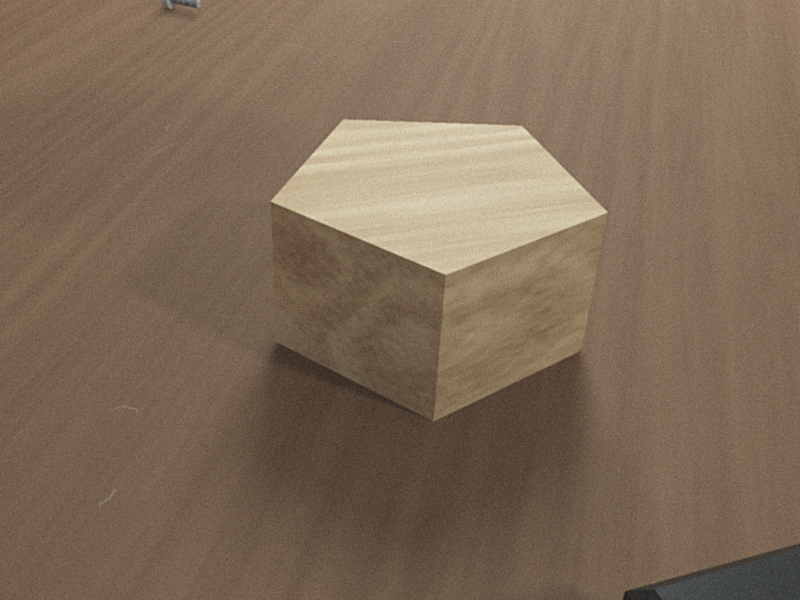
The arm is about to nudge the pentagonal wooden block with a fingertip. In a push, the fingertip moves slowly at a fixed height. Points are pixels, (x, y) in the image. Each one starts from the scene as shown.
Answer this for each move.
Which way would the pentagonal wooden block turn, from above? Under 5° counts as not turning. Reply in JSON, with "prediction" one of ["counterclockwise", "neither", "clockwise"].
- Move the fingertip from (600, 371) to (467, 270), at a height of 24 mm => {"prediction": "neither"}
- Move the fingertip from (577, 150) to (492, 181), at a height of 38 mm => {"prediction": "neither"}
